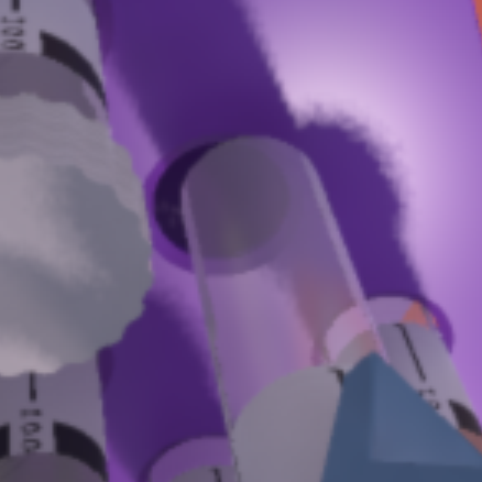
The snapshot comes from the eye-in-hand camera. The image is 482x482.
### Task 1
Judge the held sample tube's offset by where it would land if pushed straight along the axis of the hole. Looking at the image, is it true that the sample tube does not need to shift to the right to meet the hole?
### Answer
Yes
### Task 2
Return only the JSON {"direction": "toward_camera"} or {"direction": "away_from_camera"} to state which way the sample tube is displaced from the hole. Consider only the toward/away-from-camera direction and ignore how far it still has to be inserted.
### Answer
{"direction": "toward_camera"}
